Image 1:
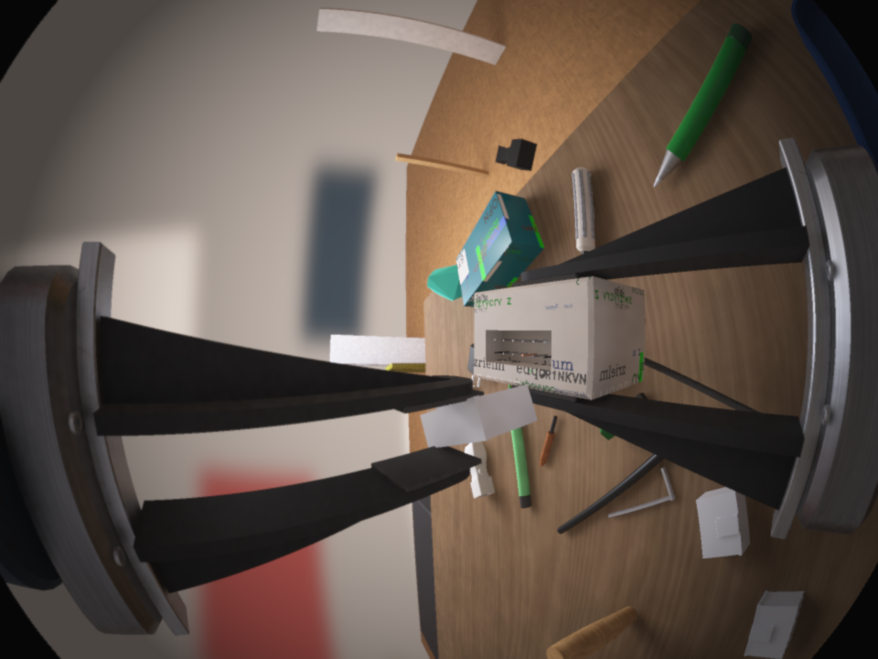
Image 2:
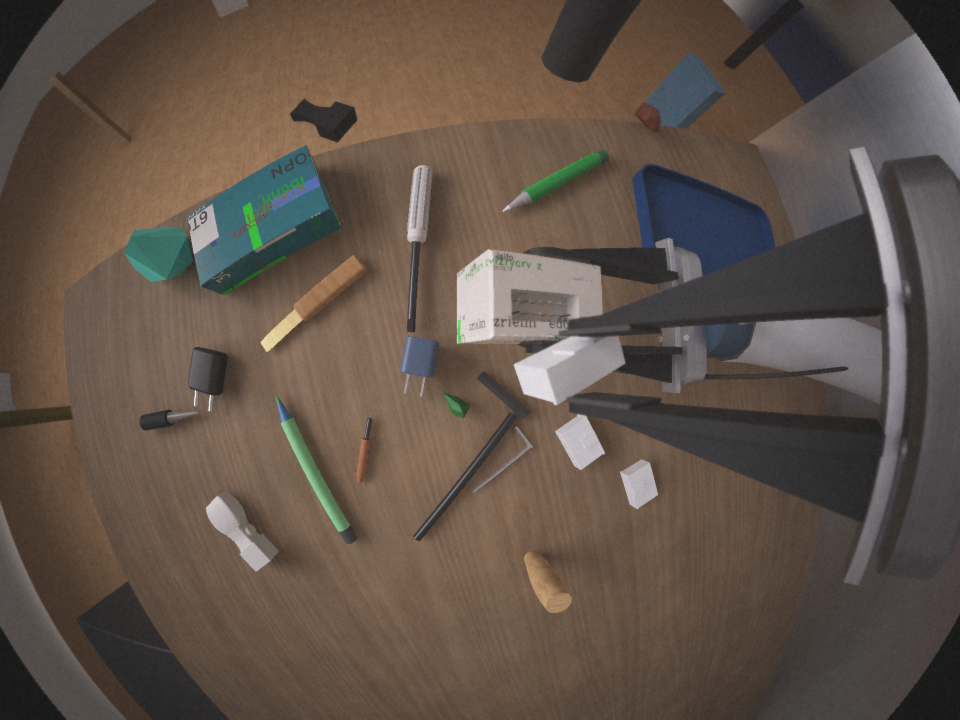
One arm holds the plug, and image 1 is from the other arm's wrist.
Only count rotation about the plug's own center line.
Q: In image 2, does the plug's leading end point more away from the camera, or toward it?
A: away

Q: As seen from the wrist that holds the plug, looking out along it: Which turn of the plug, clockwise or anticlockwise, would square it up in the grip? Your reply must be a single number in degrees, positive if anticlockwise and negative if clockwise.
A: -22

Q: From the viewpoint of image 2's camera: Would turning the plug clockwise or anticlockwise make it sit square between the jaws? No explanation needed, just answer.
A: clockwise
